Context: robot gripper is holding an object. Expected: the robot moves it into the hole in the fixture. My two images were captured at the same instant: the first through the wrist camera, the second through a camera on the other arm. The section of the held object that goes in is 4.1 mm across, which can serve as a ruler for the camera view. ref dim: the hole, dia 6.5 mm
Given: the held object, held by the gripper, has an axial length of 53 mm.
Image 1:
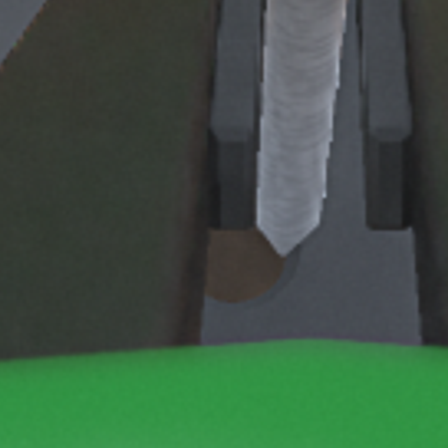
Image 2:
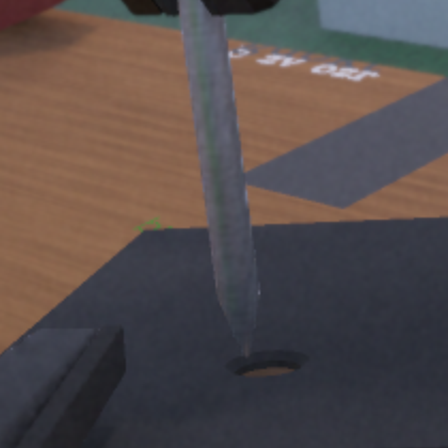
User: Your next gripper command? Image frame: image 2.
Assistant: Move the object 1.9 mm to the right and 2.3 mm toward the viewer. Then slide it straight in.
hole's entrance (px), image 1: [233, 247]
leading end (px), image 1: [282, 250]
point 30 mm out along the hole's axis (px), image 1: [217, 6]
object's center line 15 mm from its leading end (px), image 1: [292, 141]
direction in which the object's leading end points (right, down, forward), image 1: [-0.05, 0.54, 0.84]
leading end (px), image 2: [246, 356]
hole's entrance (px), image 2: [267, 363]
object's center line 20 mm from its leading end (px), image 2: [220, 155]
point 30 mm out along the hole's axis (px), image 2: [238, 52]
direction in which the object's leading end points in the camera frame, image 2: [0.09, 0.97, 0.25]
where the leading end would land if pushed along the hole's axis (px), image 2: [246, 357]
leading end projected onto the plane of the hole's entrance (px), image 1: [282, 251]
